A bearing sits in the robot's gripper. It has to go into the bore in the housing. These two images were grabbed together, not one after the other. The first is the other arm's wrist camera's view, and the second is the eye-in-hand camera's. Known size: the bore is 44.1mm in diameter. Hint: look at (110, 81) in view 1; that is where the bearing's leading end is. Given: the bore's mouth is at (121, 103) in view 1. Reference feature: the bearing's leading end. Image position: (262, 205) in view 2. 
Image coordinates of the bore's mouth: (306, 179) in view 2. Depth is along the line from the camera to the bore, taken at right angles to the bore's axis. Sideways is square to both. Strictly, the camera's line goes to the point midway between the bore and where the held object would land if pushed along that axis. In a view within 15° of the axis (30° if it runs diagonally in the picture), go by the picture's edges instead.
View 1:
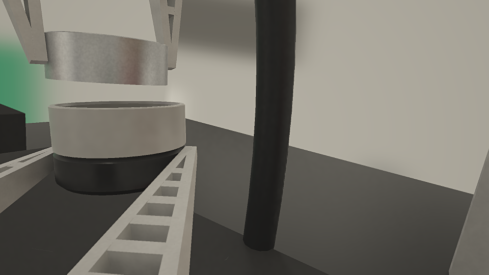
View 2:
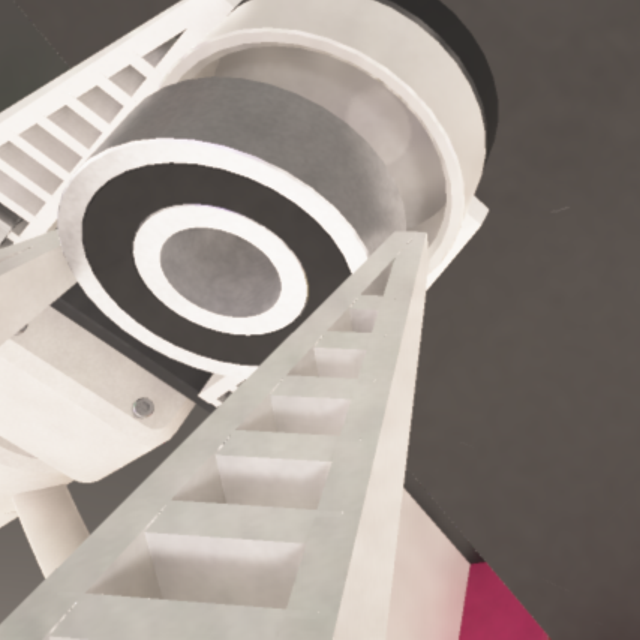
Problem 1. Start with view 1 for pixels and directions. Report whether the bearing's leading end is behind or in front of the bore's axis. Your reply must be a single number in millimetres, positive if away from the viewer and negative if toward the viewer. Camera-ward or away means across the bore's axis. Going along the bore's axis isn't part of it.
0

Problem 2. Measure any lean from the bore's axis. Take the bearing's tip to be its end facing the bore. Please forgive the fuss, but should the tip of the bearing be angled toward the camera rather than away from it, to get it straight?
Yes

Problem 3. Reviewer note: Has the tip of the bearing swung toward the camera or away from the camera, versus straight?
The tip has swung 2° away from the camera.

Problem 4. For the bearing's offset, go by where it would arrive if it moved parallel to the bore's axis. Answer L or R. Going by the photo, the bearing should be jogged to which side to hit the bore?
R

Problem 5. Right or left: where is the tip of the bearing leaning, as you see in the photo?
left

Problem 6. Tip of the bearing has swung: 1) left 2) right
1

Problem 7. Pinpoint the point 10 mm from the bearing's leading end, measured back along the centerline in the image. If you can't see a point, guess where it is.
(110, 55)

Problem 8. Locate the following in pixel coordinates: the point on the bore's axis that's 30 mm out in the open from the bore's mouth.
(117, 26)

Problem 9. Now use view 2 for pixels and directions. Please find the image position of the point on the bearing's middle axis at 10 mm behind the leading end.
(236, 248)

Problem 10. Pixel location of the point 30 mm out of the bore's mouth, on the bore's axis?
(222, 303)

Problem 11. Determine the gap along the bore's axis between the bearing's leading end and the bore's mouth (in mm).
9 mm

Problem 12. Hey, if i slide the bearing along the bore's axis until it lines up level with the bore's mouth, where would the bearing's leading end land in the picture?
(284, 174)

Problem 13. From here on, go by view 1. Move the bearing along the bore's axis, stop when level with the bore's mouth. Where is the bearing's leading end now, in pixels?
(112, 103)
